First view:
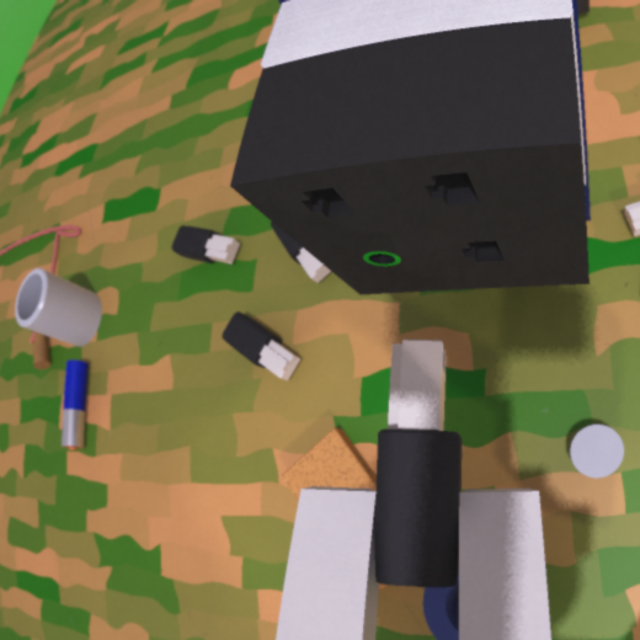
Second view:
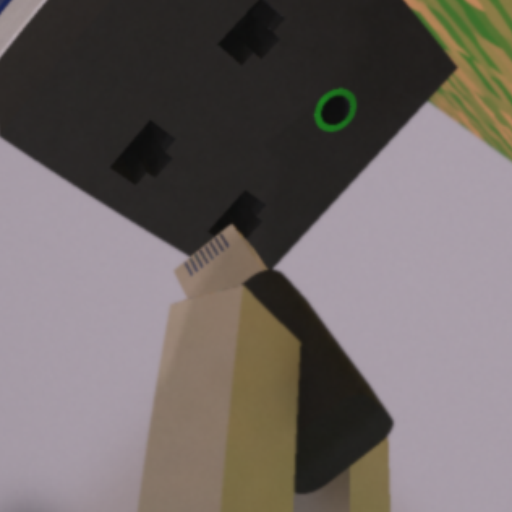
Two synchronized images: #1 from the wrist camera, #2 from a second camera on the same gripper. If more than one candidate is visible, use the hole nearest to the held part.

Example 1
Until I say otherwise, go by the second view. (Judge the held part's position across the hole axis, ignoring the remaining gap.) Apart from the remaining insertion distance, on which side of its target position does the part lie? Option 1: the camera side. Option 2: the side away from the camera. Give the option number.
2
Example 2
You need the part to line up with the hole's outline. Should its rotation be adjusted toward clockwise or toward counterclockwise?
It should be adjusted toward counterclockwise.
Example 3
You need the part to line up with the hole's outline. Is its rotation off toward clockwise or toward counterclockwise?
It's off toward clockwise.
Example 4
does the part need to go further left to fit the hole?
yes
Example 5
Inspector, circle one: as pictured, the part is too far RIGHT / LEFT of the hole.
Right
